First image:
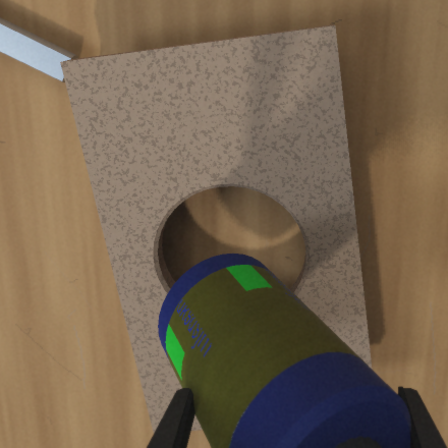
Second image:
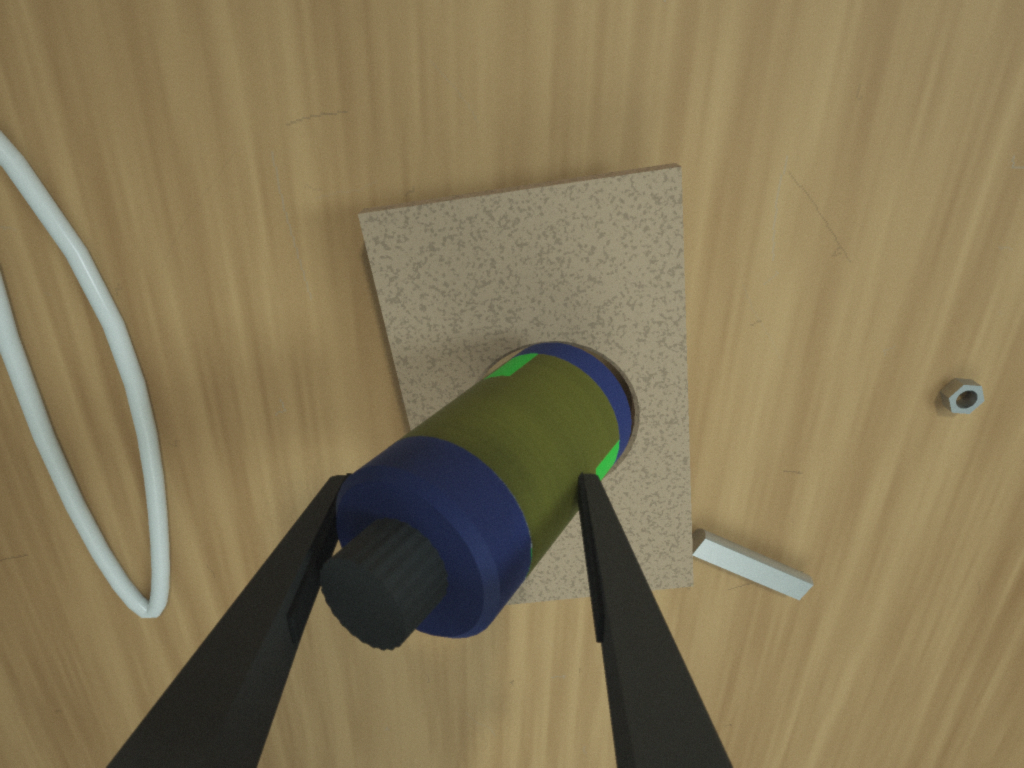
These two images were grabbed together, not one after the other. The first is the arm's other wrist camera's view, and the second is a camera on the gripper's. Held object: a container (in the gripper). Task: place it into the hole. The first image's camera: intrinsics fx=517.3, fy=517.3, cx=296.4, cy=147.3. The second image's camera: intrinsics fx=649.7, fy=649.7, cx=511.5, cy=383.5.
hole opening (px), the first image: (231, 257)
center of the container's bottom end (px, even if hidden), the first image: (218, 308)
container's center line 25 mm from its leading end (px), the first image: (253, 356)
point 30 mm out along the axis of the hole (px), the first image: (217, 312)
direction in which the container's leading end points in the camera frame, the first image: [-0.49, -0.23, 0.84]
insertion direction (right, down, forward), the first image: [0.00, -0.27, 0.96]
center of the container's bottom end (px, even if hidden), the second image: (565, 407)
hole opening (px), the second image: (552, 421)
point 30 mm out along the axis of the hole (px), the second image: (557, 482)
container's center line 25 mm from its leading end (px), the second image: (518, 452)
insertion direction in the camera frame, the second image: [0.01, -0.44, 0.90]
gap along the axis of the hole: 11 mm
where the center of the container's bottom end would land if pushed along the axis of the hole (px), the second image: (563, 387)
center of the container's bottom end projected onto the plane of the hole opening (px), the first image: (223, 288)
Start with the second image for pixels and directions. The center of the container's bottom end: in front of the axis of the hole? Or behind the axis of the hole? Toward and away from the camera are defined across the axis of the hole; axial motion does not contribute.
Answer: in front
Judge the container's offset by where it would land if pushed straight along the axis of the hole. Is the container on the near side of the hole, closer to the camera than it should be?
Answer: Yes
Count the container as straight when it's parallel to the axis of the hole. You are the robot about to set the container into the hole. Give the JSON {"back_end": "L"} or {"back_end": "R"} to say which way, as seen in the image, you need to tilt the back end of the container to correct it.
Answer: {"back_end": "R"}
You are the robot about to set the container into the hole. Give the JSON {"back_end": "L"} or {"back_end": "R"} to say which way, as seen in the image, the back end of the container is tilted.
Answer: {"back_end": "L"}
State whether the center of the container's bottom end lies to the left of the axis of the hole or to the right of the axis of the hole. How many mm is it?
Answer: 4 mm right
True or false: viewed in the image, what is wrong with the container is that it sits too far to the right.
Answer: True
